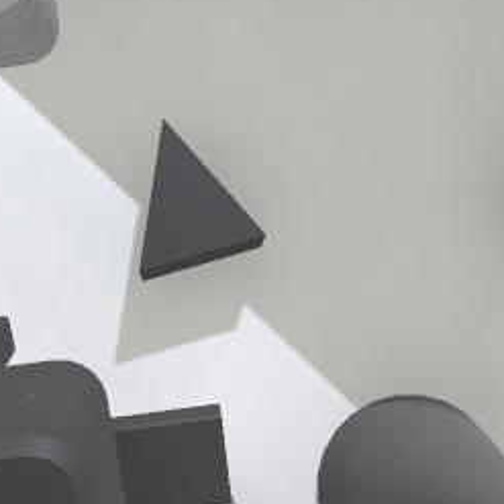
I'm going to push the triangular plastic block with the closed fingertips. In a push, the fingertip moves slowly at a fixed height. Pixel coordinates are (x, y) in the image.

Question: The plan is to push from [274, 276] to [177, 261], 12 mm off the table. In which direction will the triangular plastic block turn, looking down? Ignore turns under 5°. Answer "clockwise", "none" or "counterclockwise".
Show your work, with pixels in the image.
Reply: In the image, it goes mostly left.
The center of mass is at [189, 215].
The push's line passes below the center of mass.
Pushing left, below the center of mass, turns it clockwise.
Answer: clockwise
